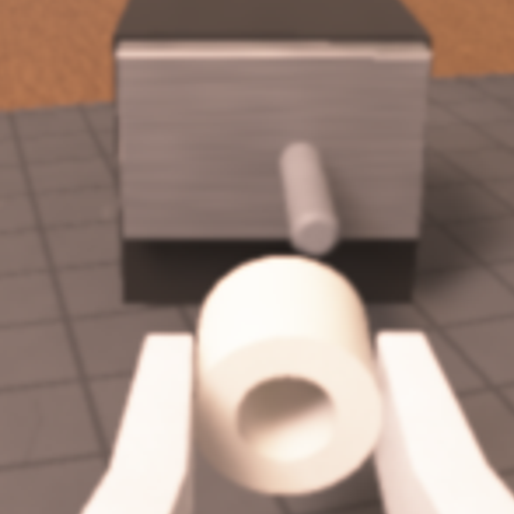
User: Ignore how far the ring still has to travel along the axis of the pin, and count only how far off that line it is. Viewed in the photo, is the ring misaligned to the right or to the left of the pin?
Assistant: Left
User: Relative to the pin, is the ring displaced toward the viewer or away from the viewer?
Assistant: Toward the viewer
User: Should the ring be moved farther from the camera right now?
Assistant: Yes
